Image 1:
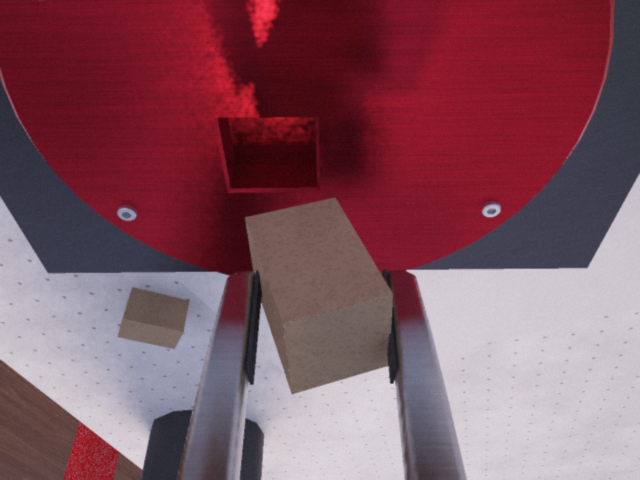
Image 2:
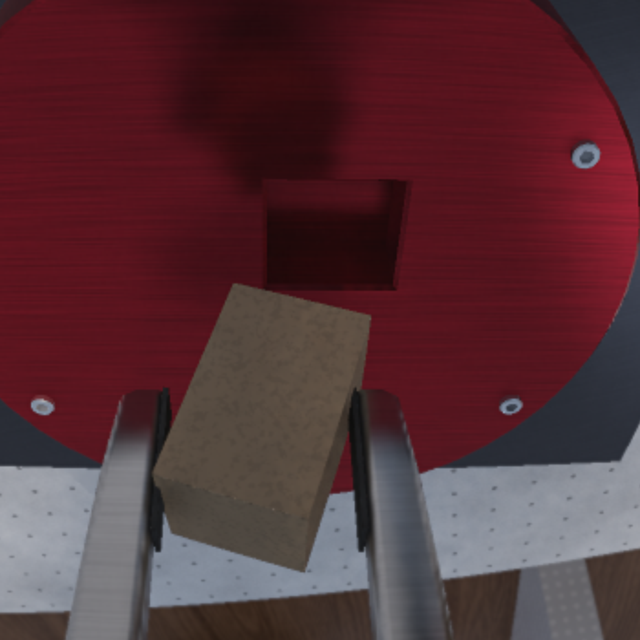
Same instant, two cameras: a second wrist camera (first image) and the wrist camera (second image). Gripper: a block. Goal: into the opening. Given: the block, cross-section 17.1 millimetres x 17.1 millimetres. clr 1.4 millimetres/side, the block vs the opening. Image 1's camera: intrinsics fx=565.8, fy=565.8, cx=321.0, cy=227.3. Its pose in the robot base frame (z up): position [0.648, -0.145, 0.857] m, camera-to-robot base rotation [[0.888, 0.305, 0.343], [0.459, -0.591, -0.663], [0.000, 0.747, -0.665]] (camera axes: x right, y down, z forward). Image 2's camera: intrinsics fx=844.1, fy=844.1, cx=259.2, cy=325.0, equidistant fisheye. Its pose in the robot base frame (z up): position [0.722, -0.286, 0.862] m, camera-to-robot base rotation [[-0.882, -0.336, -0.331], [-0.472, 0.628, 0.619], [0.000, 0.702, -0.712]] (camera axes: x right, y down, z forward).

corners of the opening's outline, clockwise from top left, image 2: (267,182), (407,183), (393,287), (266,287)
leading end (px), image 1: (294,243)

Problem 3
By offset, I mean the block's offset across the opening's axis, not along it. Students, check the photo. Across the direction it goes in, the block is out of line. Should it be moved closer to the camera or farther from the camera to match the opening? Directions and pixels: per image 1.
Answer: Closer

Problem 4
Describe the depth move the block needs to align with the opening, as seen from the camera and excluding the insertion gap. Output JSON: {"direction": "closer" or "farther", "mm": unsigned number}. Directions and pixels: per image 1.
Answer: {"direction": "closer", "mm": 1.1}
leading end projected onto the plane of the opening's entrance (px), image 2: (295,228)
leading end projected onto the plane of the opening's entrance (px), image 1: (297,162)
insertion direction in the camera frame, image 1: [0.00, -0.75, 0.67]
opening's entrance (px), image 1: (270,157)

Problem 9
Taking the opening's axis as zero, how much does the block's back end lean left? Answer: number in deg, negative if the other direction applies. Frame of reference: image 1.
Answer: -17
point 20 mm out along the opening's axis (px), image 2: (344,332)
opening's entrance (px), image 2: (334,237)
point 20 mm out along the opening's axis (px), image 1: (263,225)

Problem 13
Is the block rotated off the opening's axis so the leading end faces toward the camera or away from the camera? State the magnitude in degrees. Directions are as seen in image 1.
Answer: away, 12 degrees

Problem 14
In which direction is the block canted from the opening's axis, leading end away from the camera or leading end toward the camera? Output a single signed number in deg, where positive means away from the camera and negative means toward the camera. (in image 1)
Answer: 12

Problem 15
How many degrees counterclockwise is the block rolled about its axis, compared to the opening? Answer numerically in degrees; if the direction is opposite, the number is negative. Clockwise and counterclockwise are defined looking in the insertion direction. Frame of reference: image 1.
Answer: 0

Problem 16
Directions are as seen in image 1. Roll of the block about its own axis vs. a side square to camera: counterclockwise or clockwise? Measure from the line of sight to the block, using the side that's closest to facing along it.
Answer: clockwise
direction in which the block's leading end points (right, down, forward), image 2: [0.31, -0.78, 0.55]
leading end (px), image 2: (300,339)

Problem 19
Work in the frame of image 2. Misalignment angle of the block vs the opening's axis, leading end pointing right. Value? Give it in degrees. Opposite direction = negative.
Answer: 19
